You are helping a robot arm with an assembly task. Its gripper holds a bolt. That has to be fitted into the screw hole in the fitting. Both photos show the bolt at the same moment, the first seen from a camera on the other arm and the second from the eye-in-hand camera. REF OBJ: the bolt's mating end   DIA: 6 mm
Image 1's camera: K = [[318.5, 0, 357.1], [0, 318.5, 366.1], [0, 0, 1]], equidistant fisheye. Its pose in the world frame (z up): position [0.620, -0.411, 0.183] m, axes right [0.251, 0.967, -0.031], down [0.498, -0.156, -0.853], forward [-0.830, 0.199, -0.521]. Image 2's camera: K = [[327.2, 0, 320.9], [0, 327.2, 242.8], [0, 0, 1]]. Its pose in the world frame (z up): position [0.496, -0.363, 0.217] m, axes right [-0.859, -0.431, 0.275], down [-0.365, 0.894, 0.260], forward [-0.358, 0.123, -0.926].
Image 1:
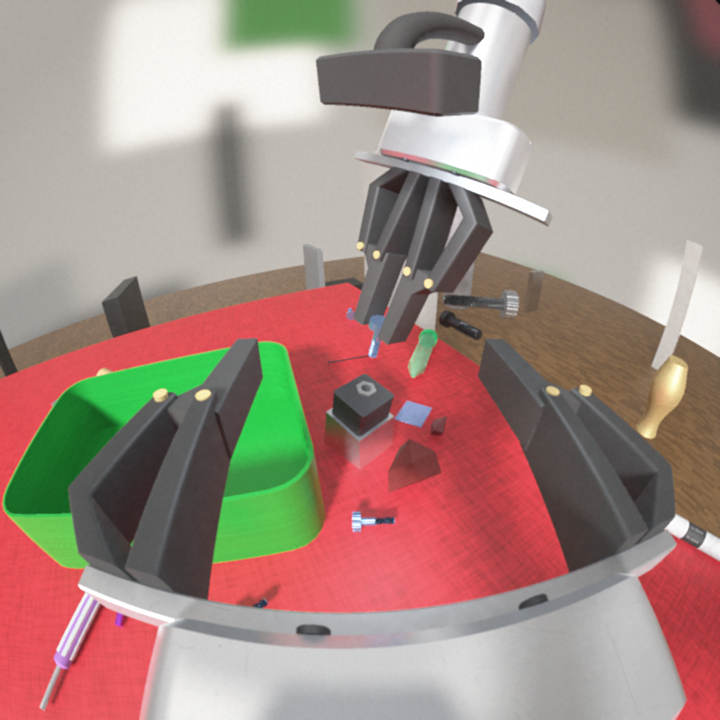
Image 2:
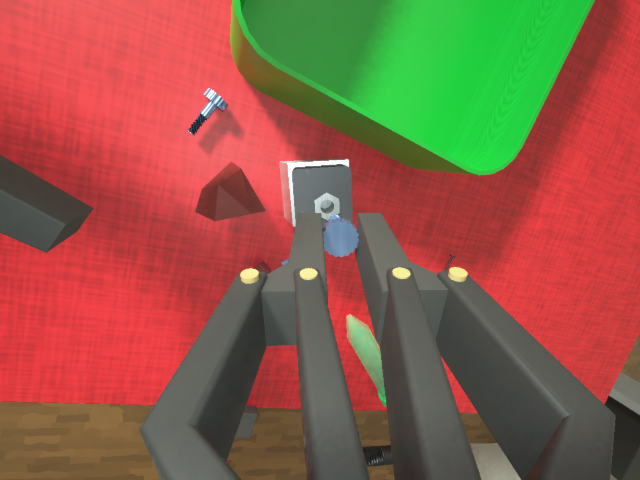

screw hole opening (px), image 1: (366, 388)
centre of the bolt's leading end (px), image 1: (372, 355)
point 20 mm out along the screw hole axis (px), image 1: (370, 367)
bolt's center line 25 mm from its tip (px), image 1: (380, 324)
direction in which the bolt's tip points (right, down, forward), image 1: [-0.17, 0.76, 0.63]
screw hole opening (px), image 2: (327, 206)
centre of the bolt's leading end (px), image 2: (334, 220)
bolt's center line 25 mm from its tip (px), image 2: (339, 237)
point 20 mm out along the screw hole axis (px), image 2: (330, 213)
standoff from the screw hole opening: 29.3 mm
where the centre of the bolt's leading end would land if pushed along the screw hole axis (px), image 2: (328, 209)
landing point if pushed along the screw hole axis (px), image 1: (366, 386)
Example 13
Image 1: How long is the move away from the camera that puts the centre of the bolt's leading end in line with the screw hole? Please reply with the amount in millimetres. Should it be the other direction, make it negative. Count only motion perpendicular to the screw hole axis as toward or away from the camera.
-1.5
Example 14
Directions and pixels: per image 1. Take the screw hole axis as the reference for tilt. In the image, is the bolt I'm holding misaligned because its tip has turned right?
No
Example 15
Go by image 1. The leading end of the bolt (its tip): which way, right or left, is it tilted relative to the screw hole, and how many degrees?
Left, 3°
